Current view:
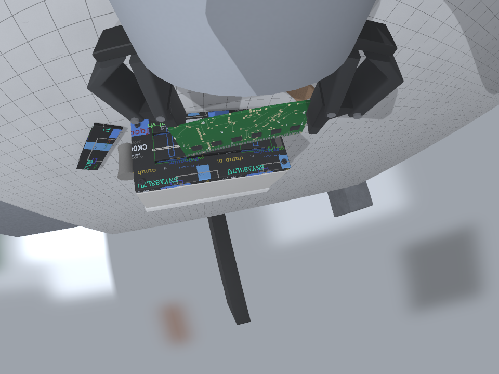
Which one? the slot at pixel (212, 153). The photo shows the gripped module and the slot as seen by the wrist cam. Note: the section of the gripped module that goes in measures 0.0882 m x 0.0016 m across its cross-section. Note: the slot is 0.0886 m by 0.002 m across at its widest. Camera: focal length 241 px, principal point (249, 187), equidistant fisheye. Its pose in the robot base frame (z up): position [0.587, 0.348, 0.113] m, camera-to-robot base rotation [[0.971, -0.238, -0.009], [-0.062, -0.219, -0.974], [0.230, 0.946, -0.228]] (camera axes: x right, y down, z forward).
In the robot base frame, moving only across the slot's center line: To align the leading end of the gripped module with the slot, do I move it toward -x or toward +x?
-x
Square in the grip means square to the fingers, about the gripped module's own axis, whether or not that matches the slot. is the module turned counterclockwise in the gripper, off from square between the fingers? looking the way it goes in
yes
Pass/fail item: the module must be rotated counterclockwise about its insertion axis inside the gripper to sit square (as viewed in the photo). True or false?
False
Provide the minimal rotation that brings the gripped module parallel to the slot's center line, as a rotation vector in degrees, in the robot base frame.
[0, 0, -15]
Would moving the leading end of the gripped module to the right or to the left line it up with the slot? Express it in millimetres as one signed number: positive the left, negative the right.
19.2
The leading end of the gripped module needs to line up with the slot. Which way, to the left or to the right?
Left
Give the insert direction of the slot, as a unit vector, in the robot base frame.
[-0.33, -0.94, 0.00]
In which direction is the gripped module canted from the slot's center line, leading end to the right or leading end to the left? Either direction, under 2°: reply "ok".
Right
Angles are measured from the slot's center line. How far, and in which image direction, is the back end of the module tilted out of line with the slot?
13° to the left
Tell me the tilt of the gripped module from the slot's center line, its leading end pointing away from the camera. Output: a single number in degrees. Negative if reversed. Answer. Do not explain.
9
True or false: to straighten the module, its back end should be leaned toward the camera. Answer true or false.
false
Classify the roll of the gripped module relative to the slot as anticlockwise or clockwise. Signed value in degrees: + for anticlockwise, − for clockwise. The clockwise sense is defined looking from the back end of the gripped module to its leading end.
-1
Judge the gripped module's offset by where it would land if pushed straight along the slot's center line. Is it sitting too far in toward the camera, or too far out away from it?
Too far out away from it
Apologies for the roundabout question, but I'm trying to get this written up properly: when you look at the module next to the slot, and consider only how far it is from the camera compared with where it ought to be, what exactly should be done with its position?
Move it closer to the camera
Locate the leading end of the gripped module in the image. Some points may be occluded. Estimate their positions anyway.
(244, 143)
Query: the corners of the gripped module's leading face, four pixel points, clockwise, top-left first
(189, 154), (298, 131), (299, 133), (189, 156)
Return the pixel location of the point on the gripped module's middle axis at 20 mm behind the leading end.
(244, 131)
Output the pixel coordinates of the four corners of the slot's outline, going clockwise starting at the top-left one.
(157, 160), (263, 146), (264, 149), (157, 162)
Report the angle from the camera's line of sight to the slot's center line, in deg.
25
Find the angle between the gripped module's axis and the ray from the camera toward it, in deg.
24
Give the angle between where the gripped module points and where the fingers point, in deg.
0
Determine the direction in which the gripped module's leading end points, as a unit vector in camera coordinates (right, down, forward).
[0.00, 0.23, 0.97]
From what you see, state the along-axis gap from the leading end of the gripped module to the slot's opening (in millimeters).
14.3
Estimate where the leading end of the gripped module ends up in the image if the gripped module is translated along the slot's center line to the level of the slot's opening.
(240, 151)
